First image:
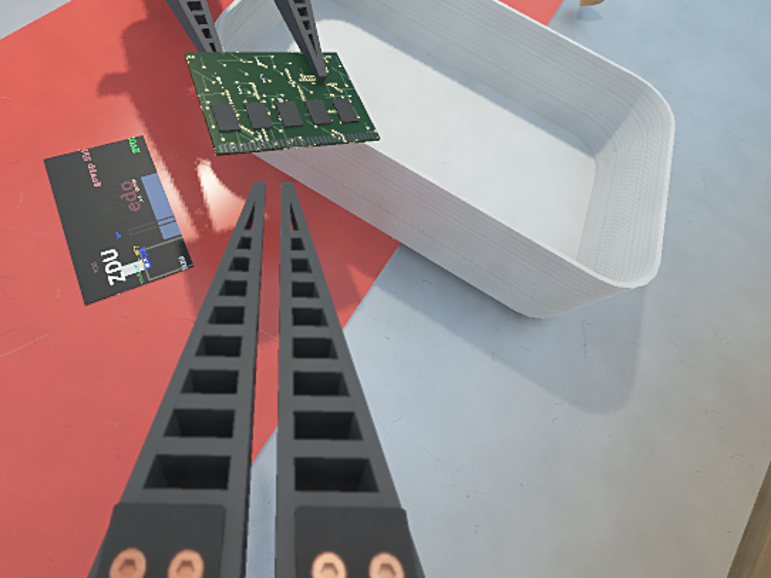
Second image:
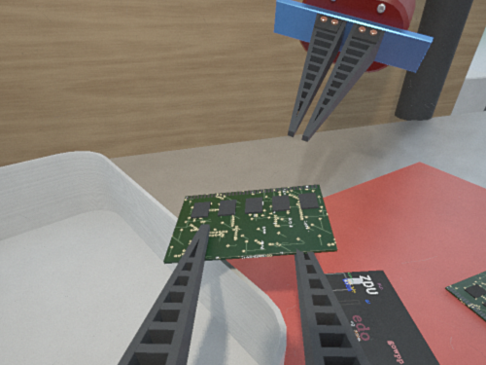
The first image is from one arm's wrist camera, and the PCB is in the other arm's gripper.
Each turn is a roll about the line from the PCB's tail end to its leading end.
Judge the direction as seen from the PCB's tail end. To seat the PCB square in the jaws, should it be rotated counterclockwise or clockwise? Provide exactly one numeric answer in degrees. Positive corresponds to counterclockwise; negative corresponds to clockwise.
-7.3
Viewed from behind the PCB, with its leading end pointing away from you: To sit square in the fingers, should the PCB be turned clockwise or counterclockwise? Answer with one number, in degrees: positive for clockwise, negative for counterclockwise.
7.3
